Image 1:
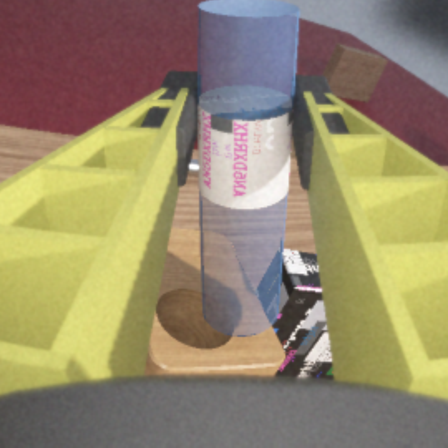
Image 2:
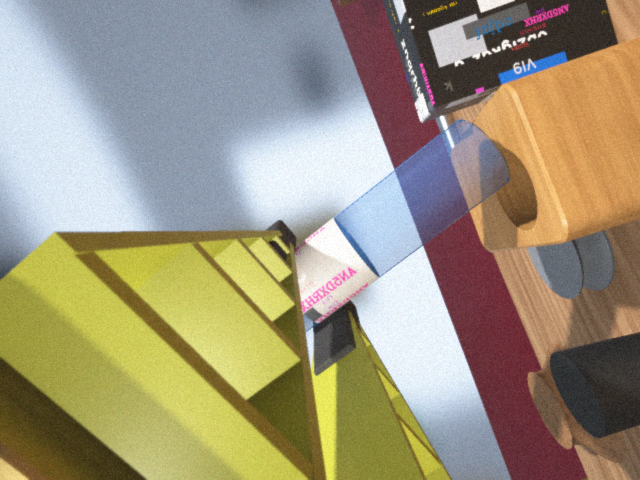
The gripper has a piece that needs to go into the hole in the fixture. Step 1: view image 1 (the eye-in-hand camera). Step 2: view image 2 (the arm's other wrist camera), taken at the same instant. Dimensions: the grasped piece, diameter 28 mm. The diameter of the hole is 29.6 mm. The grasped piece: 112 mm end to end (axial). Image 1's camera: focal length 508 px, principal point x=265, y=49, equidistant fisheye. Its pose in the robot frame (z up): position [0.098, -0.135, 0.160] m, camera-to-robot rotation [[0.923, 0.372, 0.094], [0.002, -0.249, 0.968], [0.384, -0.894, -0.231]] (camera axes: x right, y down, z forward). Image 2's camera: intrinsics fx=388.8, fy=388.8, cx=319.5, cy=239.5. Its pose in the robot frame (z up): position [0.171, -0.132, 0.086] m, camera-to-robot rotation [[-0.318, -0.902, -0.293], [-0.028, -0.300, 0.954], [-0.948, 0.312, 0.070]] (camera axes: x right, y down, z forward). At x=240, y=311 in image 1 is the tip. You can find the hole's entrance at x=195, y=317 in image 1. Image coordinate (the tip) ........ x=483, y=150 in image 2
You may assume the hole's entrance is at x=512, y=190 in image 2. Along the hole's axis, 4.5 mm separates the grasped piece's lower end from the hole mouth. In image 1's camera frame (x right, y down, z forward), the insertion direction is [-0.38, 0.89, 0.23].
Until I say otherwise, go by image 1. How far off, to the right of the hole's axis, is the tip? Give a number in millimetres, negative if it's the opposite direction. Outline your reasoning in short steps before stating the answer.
Tip at x=240, y=311, hole at x=195, y=317
Gap along the axis ≈ 4.5 mm
Pushed straight in, it lands at x=236, y=318
Its miss has a component of 36.3 px to the right
Scale that way ≈ 2.72 px/mm
Offset = 36.3 / 2.72 = 13.3 mm
=> +13.3

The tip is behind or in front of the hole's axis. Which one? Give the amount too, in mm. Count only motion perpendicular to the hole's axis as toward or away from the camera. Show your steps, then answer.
Image 1: tip at x=240, y=311, hole at x=195, y=317
Image 2: tip at x=483, y=150, hole at x=512, y=190
Let g be the gap along the axis, d the offset away from image 1's camera, and s the offset to the right in image 1
s ≈ 13.3 mm
In image 1 it looks 9.5 mm out along the axis: 0.72 g + 0.7 d - 0.03 s = 9.5
In image 2 it looks 4.4 mm out along the axis: 0.92 g + 0.33 d - 0.22 s = 4.4
Solving: g = 4.6 mm, d = 9.4 mm
=> 9.4 mm behind

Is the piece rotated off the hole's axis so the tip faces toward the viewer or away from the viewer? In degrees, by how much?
6 deg away

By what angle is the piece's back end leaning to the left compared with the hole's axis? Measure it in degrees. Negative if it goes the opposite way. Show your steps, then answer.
Tip at x=240, y=311
50 mm back along its center line: x=242, y=201
If it were straight, that would be at x=296, y=209
The difference has a component of 51.3 px to the left
At about 3.11 px/mm, that's 51.3 / 3.11 = 16.5 mm
Its back end leans asin(16.5 / 50) = 19° that way, so its tip points to the right
=> +19

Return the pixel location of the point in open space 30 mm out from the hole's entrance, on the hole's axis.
x=224, y=260

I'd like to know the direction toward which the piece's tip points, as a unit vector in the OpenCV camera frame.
[-0.04, 0.96, 0.27]

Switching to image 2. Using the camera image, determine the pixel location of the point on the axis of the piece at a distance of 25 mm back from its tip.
x=425, y=194

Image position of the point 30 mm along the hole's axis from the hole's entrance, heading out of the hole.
x=429, y=217

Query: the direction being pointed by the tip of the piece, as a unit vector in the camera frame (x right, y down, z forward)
[0.78, -0.61, -0.15]

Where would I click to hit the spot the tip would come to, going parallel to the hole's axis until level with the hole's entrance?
x=496, y=145
